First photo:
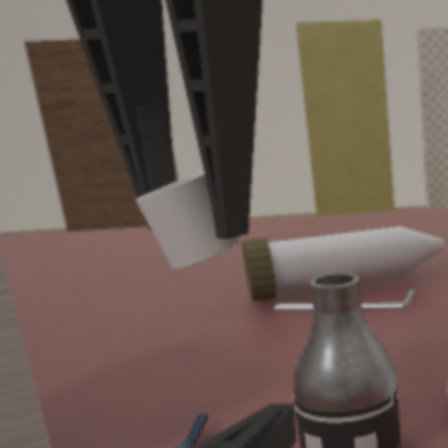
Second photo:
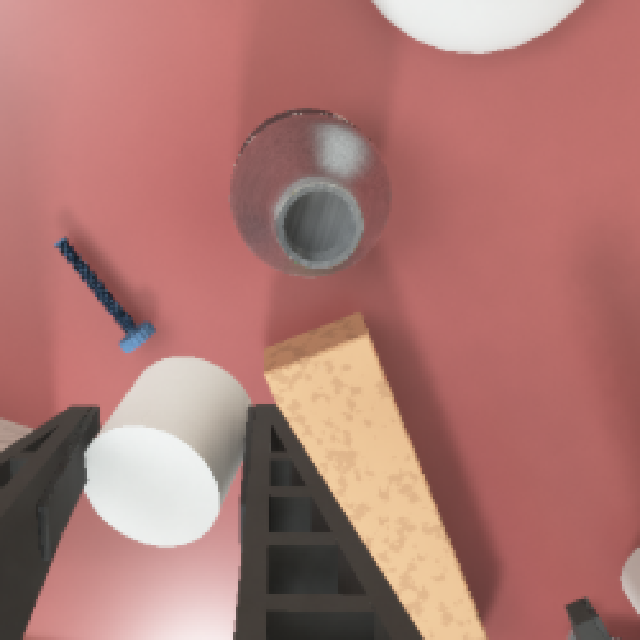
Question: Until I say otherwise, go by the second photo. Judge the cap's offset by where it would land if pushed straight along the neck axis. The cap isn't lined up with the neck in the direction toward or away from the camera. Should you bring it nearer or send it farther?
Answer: Nearer
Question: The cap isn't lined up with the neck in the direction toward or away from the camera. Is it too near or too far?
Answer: Too far
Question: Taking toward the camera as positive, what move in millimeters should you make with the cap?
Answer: 30.4 mm
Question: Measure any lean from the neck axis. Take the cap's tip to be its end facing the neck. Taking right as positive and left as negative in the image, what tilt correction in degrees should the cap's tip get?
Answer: -13.6°
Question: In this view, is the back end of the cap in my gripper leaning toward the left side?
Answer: Yes
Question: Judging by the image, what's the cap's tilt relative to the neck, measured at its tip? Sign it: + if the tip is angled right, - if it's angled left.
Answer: 13.6°
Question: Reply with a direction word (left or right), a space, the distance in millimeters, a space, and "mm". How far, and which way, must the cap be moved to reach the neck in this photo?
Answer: right 20.8 mm
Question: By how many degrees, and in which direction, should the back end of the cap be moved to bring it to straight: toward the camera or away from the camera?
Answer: 11.5°, toward the camera
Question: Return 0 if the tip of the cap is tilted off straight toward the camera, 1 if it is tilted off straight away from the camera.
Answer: 0
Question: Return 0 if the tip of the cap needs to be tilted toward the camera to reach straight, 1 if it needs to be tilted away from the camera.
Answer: 1
